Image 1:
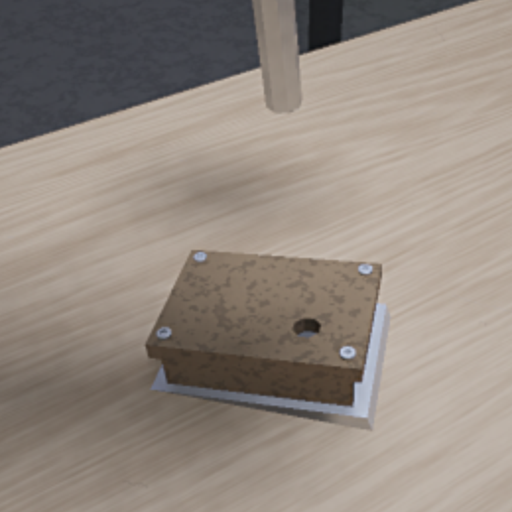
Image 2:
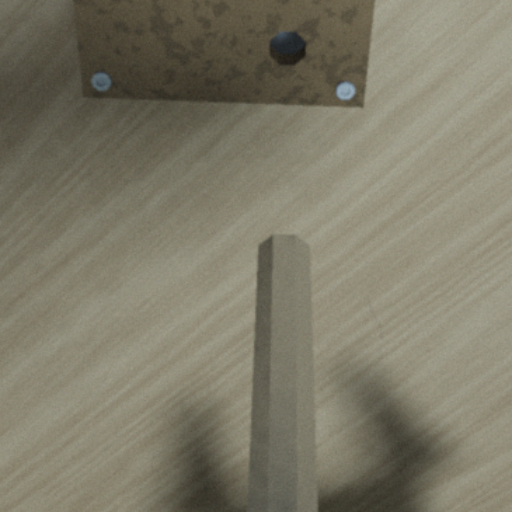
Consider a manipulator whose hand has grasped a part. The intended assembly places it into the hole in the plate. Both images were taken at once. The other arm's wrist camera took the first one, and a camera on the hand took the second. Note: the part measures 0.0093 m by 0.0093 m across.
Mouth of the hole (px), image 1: (306, 327)
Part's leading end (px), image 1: (284, 105)
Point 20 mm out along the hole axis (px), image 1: (303, 283)
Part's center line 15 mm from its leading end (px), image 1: (278, 53)
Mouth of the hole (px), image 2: (287, 48)
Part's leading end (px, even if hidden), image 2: (284, 251)
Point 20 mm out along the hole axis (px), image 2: (288, 83)
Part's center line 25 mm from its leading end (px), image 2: (283, 356)
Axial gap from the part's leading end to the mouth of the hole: 84.7 mm
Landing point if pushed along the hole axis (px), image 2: (283, 54)
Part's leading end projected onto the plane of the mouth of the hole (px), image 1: (302, 330)
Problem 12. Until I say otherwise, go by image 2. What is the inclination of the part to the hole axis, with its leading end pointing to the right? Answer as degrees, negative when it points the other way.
0
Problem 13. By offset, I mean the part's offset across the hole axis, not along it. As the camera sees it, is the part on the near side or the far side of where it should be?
the far side
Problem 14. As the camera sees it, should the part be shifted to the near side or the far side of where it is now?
the near side
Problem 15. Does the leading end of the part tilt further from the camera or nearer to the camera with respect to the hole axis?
Nearer
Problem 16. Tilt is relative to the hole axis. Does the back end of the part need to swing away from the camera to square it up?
No
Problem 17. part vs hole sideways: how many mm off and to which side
1.2 mm, left
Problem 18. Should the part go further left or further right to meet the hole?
right
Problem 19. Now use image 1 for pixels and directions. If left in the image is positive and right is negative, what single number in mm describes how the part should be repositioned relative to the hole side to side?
-1.4 mm
